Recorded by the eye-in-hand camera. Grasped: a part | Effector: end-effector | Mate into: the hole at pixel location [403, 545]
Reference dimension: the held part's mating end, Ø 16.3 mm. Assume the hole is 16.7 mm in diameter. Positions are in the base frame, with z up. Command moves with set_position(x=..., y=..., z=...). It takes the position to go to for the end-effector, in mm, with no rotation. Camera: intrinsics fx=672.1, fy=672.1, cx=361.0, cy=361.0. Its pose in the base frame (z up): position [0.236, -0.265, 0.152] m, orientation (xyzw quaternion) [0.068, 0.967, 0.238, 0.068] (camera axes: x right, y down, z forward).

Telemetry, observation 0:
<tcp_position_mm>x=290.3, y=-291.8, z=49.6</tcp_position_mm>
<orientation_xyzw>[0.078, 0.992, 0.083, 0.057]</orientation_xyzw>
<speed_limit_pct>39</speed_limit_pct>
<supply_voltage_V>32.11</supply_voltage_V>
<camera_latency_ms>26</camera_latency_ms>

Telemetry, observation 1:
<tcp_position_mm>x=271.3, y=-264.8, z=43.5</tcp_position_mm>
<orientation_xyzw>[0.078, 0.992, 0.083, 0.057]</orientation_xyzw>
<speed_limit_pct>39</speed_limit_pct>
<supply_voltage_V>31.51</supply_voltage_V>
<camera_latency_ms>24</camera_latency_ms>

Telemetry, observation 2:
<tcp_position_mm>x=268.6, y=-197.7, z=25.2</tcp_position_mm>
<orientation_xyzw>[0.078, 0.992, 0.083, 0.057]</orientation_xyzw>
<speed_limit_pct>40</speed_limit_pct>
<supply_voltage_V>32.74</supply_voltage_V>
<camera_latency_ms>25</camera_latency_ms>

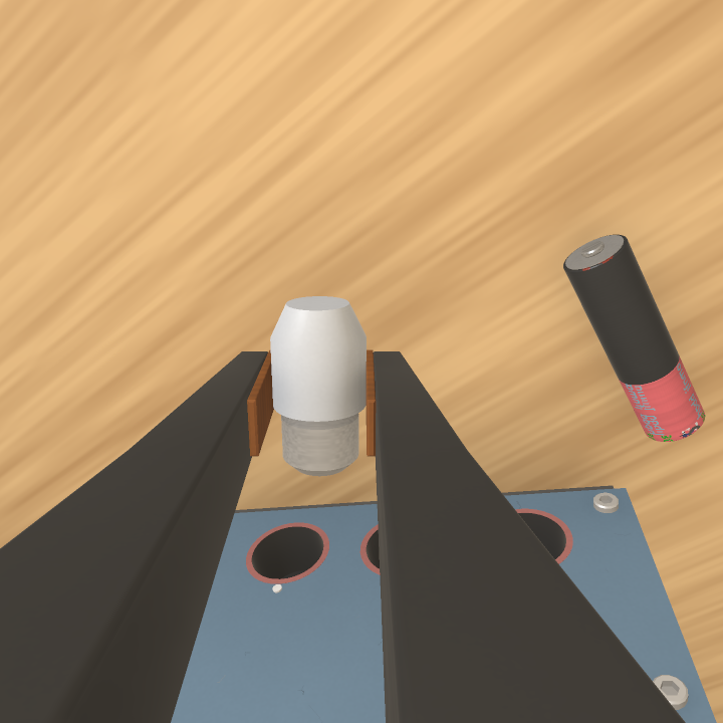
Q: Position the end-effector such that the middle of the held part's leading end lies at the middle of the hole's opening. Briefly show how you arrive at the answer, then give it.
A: Now at x=268.6, y=-197.7, z=25.2
Move by x=-15.1, y=21.2, z=3.4
x: 268.6 - 15.1 = 253.5
y: -197.7 + 21.2 = -176.5
z: 25.2 + 3.4 = 28.6
=> set_position(x=253.5, y=-176.5, z=28.6)

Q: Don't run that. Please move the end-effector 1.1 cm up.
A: set_position(x=268.6, y=-197.7, z=36.2)

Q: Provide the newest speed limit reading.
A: 40%

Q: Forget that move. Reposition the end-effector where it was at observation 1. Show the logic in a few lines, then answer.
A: Now at x=268.6, y=-197.7, z=25.2
Move by x=2.7, y=-67.1, z=18.3
x: 268.6 + 2.7 = 271.3
y: -197.7 - 67.1 = -264.8
z: 25.2 + 18.3 = 43.5
=> set_position(x=271.3, y=-264.8, z=43.5)
